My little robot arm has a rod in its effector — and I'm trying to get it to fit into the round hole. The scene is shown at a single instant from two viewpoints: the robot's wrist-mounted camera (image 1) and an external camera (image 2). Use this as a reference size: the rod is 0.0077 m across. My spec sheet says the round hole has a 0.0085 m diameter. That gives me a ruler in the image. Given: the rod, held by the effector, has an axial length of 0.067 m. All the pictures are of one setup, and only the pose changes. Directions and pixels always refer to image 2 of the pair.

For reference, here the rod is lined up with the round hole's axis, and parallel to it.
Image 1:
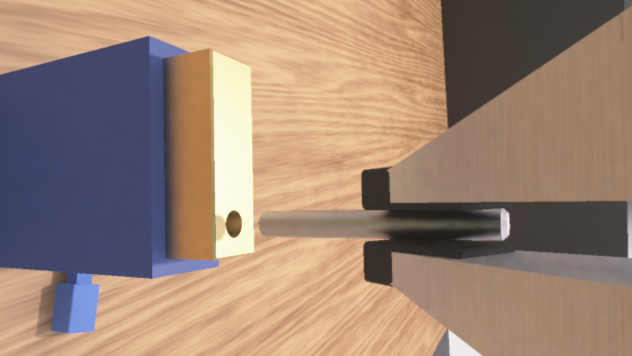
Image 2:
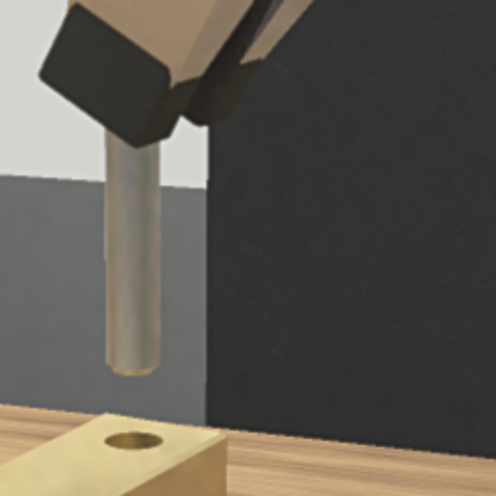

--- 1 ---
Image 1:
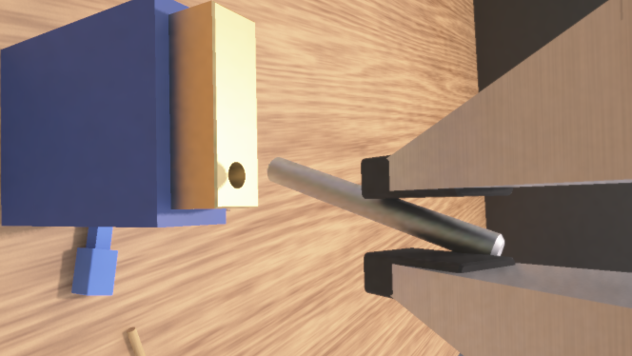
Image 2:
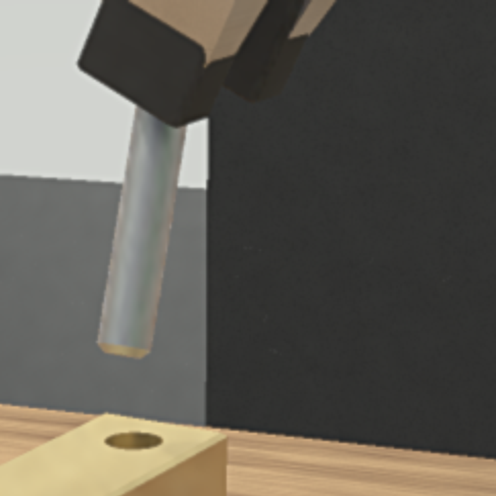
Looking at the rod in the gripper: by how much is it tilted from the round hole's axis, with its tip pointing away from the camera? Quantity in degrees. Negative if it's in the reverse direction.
-18

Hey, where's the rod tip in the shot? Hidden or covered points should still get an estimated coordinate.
(122, 355)

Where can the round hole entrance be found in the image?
(134, 440)

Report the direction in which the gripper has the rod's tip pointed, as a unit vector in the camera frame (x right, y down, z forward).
[-0.16, 0.99, 0.02]

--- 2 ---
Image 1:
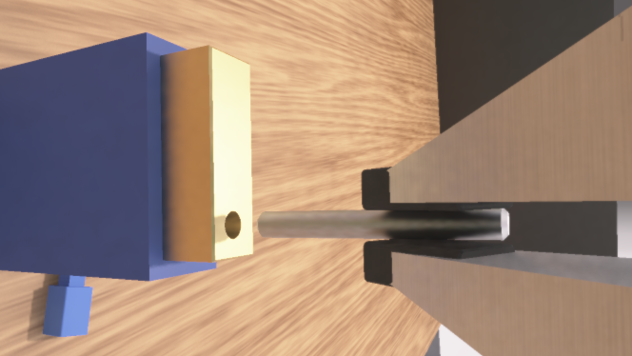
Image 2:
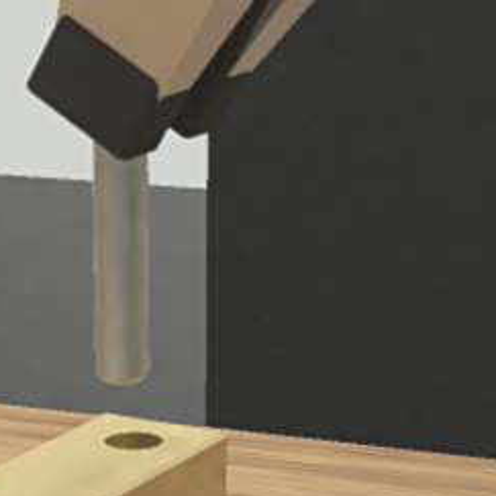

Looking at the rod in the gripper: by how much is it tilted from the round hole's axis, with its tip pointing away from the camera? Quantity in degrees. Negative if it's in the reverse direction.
0

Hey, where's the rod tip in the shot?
(122, 379)

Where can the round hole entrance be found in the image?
(134, 440)

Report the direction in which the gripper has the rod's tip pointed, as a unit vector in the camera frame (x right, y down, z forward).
[0.02, 0.95, 0.32]

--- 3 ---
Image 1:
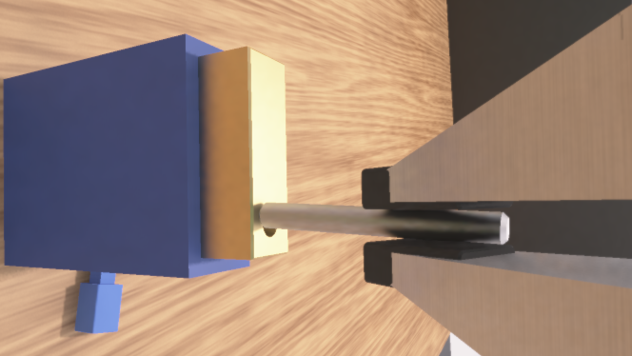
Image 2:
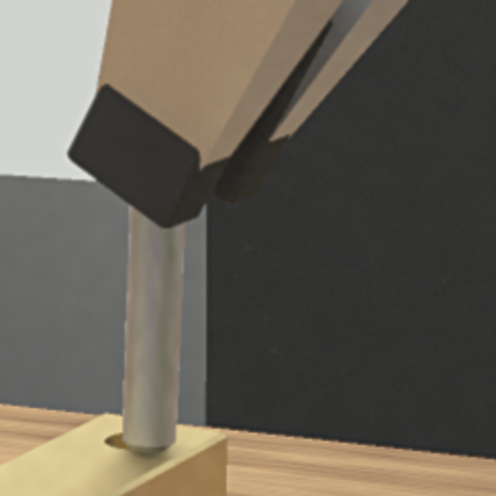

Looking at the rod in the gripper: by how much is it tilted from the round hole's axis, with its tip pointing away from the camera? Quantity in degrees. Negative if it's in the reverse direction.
-3

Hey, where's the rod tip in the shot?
(148, 447)

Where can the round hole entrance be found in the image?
(134, 440)

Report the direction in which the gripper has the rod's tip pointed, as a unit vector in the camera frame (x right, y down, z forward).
[-0.03, 0.96, 0.28]

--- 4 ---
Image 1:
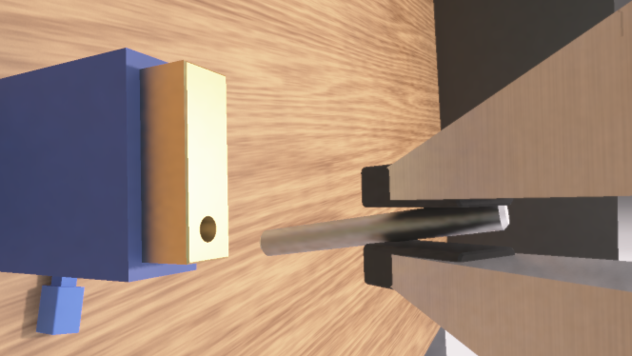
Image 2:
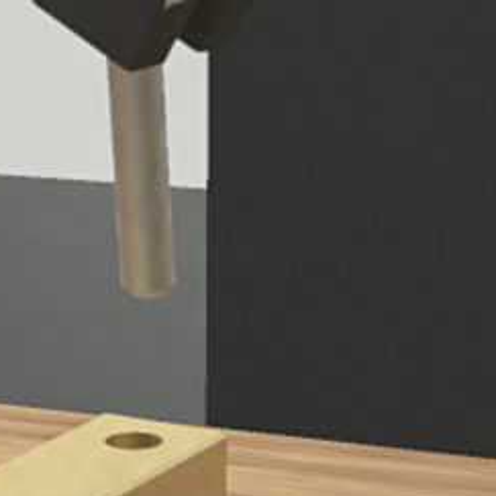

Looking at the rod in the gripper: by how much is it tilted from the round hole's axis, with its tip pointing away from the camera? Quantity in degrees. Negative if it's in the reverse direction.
+7

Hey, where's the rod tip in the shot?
(148, 291)

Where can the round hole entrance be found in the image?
(134, 440)

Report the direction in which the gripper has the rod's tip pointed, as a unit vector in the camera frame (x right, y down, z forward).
[0.07, 0.90, 0.42]

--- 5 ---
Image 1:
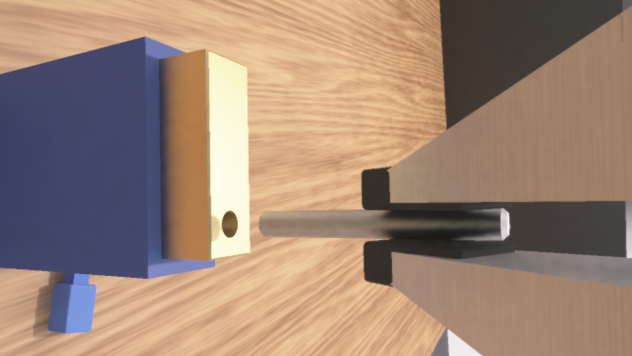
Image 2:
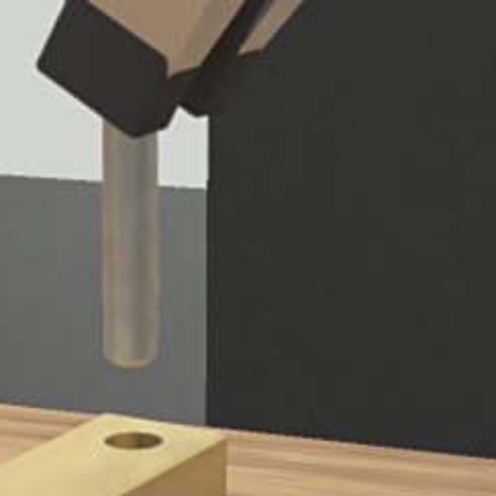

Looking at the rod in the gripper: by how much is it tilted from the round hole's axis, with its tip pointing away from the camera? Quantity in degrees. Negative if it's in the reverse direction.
0

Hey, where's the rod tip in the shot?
(131, 361)

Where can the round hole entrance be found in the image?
(134, 440)

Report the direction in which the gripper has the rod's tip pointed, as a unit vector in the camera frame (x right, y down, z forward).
[0.01, 0.95, 0.32]
